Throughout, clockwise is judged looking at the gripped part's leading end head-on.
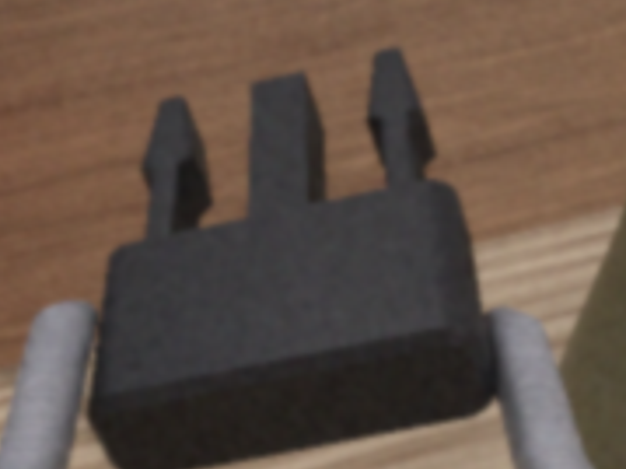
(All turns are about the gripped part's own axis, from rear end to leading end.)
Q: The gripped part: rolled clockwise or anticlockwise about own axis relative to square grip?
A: clockwise
